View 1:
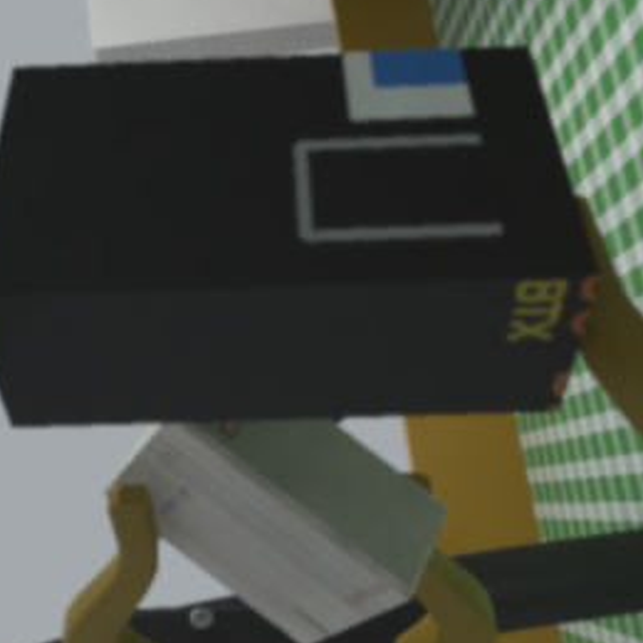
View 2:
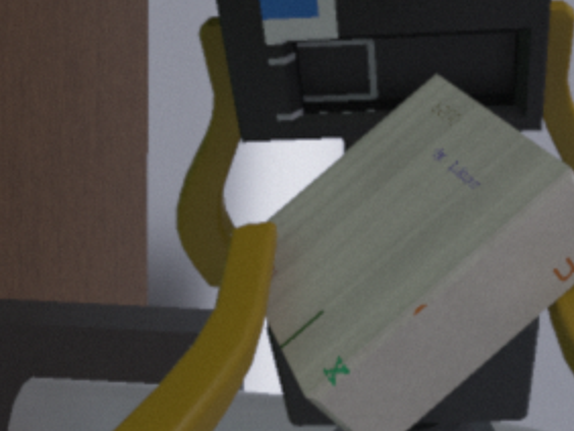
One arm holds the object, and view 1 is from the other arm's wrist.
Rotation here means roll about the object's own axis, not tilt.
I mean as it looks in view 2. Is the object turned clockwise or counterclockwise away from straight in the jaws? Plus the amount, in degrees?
33.0° counterclockwise

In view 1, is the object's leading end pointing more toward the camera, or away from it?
Toward
